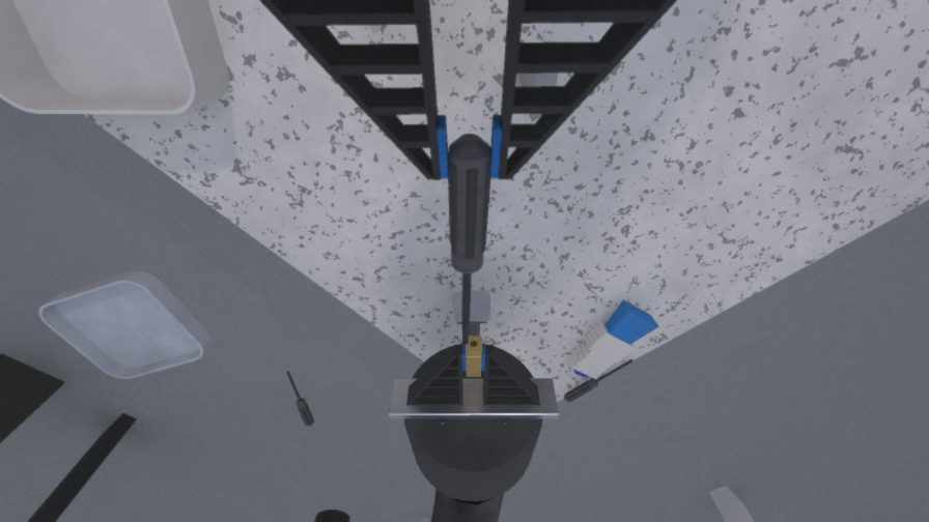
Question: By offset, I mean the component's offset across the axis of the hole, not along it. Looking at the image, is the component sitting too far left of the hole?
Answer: Yes
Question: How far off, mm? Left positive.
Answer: 3.7 mm
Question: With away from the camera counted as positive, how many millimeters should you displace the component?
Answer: 4.5 mm
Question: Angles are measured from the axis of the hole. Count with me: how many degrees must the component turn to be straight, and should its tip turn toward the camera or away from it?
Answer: 2 degrees, toward the camera.
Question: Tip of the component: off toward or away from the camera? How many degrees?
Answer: Away, 2°
